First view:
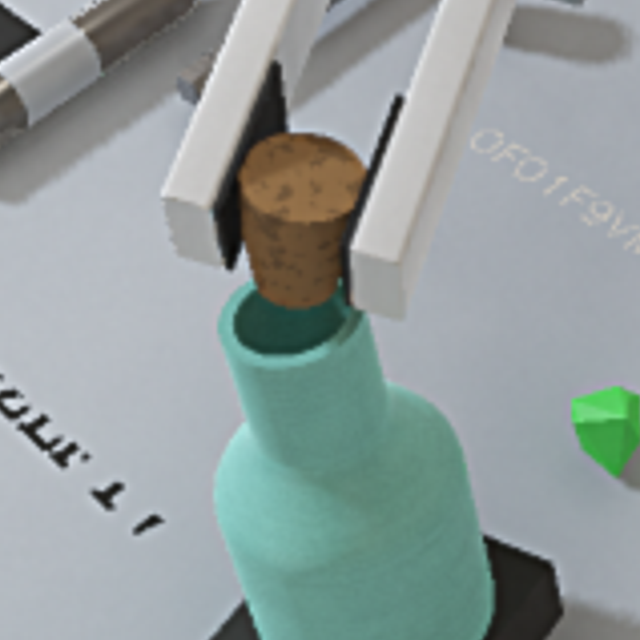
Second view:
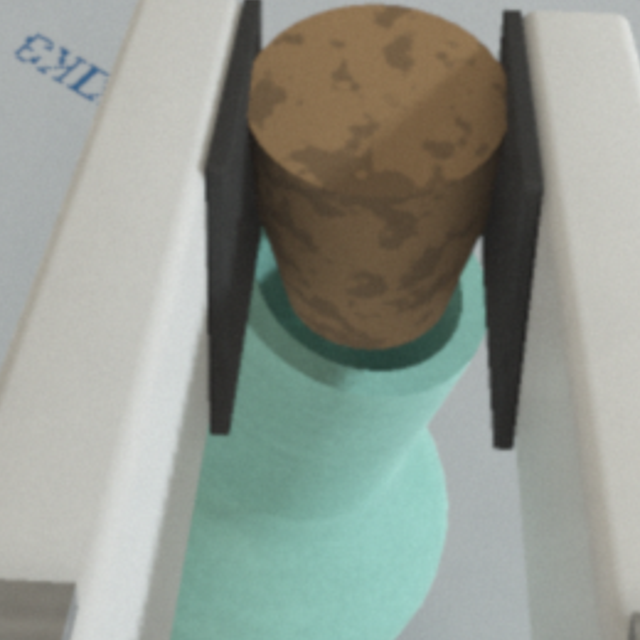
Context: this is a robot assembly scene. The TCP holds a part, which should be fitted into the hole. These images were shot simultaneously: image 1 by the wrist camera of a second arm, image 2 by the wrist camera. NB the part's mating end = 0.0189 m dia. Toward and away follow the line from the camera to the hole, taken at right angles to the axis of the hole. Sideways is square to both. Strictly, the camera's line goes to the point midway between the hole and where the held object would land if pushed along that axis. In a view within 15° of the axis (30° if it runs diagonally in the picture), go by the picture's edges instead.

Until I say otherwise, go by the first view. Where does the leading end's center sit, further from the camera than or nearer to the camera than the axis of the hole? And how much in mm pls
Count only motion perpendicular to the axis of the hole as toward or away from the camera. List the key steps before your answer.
The first view: leading end at (296, 275), hole at (290, 314)
The second view: leading end at (368, 280), hole at (360, 278)
Let g be the gap along the axis, d the offset away from the first view's camera, and s the offset to the right in the first view
s ≈ 2.6 mm
In the first view it looks 5.9 mm out along the axis: 0.75 g + 0.66 d = 5.9
In the second view it looks 0.1 mm out along the axis: 0.63 g - 0.49 d - 0.59 s = 0.1
Solving: g = 5.1 mm, d = 3.2 mm
Final answer: further, 3.2 mm
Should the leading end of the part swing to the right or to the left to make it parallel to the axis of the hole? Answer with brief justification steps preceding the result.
Leading end at (296, 275)
20 mm back along its center line: (302, 189)
If it were straight, that would be at (270, 182)
The difference has a component of 29.2 px to the right
At about 6.34 px/mm, that's 29.2 / 6.34 = 4.6 mm
Its rear end leans asin(4.6 / 20) = 13° that way, so its leading end points to the left
Final answer: right
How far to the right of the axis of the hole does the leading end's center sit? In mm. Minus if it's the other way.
2.6
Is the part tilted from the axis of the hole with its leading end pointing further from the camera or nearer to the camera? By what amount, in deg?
further, 9 deg
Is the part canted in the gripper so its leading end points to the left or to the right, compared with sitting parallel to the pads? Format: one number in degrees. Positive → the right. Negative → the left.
0
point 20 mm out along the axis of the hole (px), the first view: (264, 223)
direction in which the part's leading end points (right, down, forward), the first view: [-0.09, 0.65, 0.75]
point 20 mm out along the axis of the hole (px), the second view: (434, 139)
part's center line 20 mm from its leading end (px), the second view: (376, 122)
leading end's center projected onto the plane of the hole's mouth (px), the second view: (351, 312)
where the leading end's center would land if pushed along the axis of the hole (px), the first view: (302, 298)
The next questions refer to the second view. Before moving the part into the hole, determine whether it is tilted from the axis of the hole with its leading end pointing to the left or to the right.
right
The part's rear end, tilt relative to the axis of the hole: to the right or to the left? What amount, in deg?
left, 15 deg
